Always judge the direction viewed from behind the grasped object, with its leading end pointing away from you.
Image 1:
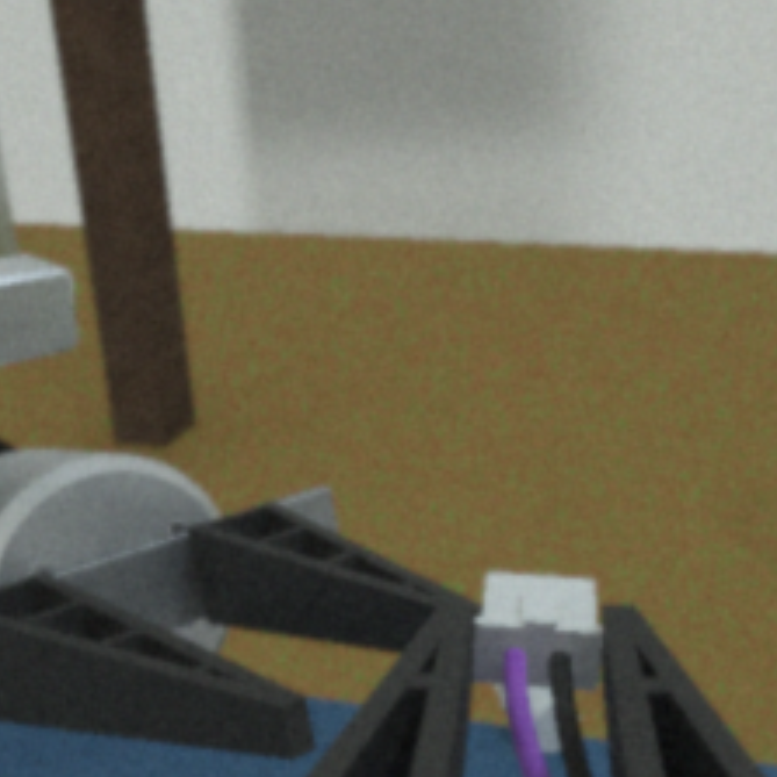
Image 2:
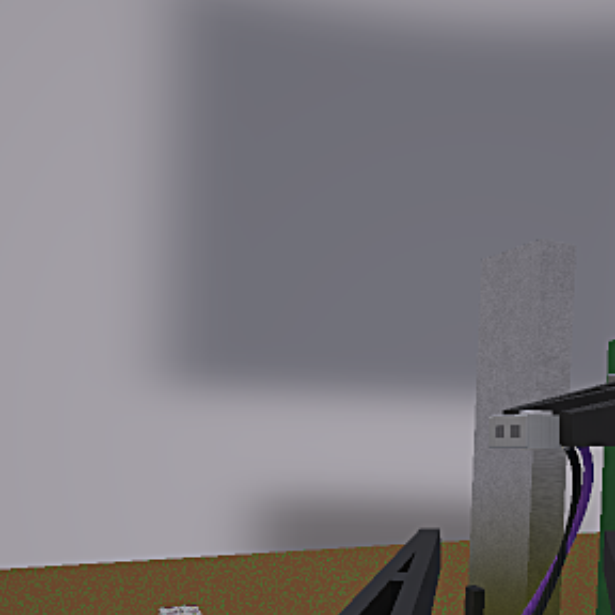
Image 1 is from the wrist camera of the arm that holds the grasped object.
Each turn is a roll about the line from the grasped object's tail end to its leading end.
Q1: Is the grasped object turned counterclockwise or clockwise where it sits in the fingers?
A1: Clockwise

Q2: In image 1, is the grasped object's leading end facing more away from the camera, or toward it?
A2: Away
